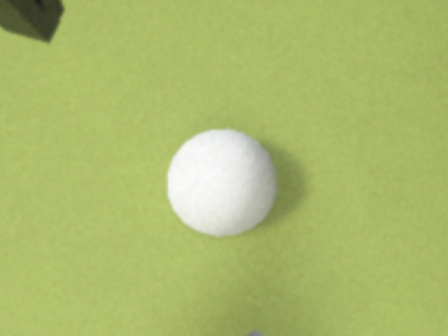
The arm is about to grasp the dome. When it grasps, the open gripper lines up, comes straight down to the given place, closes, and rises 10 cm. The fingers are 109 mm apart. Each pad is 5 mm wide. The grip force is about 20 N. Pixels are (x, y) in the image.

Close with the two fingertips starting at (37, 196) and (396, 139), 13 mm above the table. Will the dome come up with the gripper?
No
